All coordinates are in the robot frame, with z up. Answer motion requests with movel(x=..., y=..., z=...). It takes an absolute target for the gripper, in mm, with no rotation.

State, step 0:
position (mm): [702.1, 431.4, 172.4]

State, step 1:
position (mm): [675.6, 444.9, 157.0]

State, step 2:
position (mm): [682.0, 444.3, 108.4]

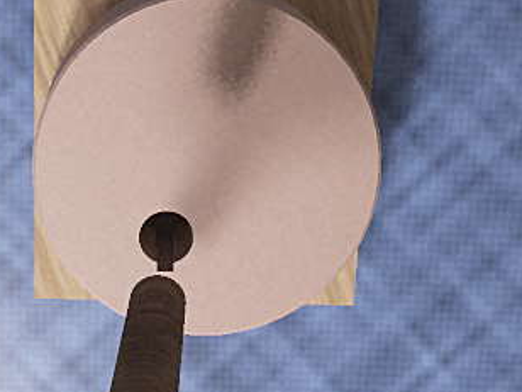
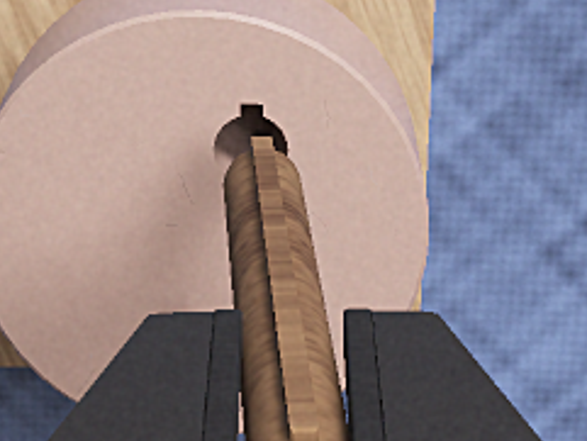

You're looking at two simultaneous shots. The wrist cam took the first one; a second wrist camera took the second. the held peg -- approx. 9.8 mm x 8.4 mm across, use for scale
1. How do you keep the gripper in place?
movel(x=682.0, y=444.3, z=108.4)
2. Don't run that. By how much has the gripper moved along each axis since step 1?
[6.4, -0.6, -48.6]
